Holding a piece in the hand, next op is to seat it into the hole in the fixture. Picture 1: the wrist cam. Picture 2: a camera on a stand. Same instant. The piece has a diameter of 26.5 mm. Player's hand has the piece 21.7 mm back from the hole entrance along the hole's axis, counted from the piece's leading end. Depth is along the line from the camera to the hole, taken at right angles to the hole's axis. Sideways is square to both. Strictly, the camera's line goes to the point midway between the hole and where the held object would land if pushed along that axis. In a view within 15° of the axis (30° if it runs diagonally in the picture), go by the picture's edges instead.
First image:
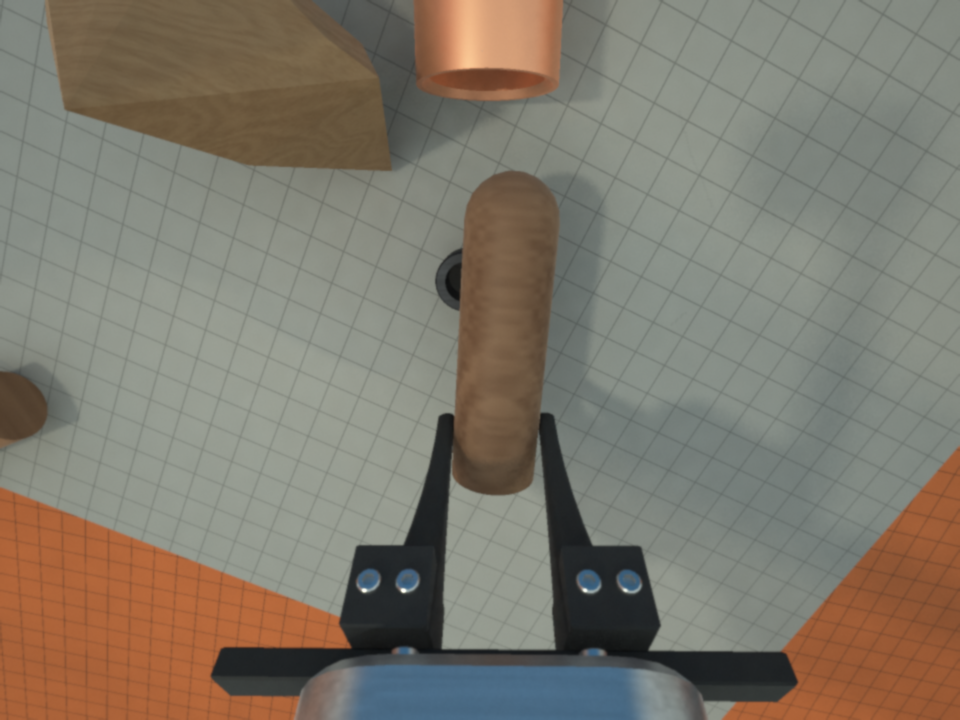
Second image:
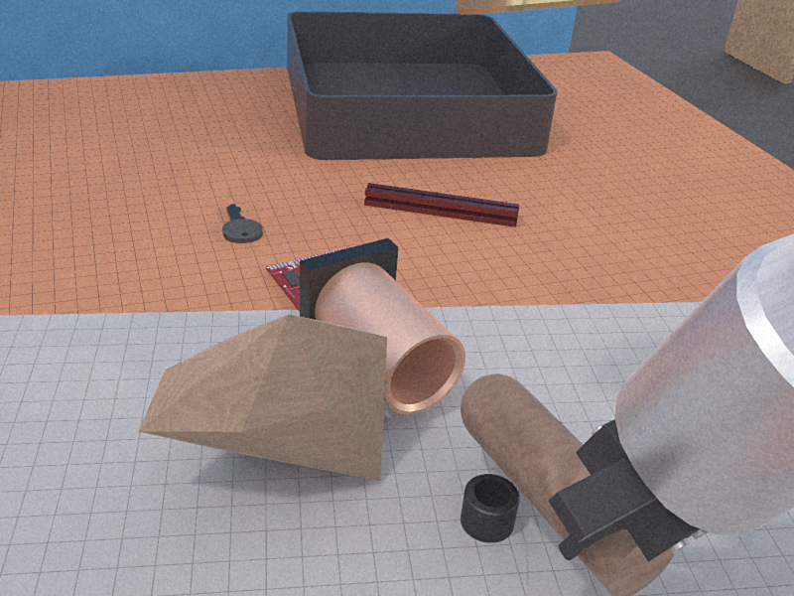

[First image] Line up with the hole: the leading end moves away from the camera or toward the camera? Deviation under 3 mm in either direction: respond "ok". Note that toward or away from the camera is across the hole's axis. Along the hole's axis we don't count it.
away
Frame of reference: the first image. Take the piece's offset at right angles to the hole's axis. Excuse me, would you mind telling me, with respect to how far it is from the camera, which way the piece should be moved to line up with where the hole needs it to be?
Farther from the camera
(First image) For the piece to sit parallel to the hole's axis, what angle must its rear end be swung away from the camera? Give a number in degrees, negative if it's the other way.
1
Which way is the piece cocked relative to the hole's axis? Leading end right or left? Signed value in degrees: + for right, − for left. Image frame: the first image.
3
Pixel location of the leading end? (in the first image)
[515, 171]
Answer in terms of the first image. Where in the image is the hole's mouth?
[487, 86]
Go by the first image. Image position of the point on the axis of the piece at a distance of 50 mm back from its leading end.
[502, 350]
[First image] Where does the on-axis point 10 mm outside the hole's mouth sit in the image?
[487, 127]
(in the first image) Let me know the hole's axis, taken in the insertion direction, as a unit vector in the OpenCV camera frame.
[0.01, -0.95, -0.30]
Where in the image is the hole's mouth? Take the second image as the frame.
[426, 375]
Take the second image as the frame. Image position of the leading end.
[477, 389]
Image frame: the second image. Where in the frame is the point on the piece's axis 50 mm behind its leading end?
[559, 476]
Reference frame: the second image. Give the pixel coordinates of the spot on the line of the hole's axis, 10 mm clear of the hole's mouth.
[440, 390]
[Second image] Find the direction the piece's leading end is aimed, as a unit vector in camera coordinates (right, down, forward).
[-0.48, -0.51, 0.71]
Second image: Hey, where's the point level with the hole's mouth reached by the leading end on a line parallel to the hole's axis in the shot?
[444, 357]
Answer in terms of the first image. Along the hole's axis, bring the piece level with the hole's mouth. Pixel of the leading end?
[518, 81]
